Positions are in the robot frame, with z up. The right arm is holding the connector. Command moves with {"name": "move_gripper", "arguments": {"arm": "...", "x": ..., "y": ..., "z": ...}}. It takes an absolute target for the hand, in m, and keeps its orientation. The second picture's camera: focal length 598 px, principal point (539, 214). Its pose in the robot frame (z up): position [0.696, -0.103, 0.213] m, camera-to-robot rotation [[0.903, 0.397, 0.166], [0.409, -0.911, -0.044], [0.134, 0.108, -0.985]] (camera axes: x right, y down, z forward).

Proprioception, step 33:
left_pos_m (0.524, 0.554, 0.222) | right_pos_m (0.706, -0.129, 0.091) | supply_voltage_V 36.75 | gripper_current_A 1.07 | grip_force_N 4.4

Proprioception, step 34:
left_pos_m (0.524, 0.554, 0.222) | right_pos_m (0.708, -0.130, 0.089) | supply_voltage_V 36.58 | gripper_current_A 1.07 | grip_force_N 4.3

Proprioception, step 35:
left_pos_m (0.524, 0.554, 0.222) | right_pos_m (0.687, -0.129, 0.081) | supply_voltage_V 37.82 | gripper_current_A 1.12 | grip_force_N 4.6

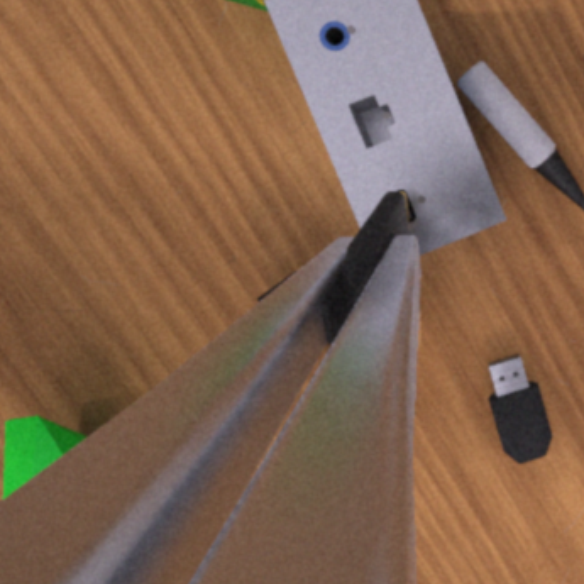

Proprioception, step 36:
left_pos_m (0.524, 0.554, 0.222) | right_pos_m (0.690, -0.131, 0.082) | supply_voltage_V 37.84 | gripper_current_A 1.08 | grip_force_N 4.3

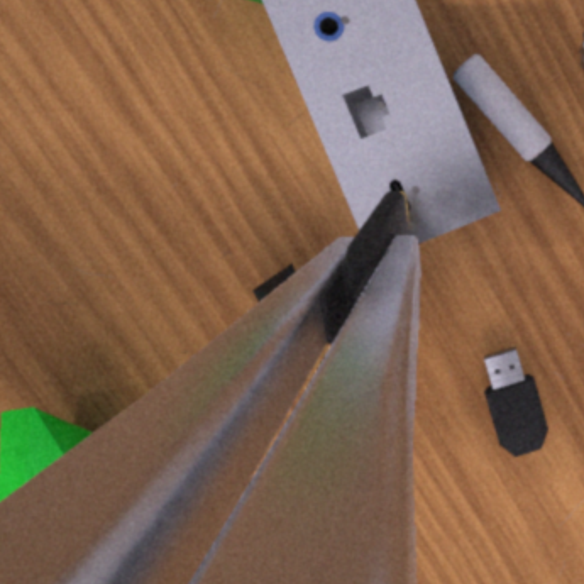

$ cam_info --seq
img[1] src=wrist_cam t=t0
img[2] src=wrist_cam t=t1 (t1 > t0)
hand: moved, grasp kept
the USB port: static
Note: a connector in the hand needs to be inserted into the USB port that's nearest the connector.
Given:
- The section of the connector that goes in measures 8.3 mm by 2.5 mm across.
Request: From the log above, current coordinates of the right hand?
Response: (0.690, -0.131, 0.082)
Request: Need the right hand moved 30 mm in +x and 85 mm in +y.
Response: {"name": "move_gripper", "arguments": {"arm": "right", "x": 0.720, "y": -0.046, "z": 0.082}}
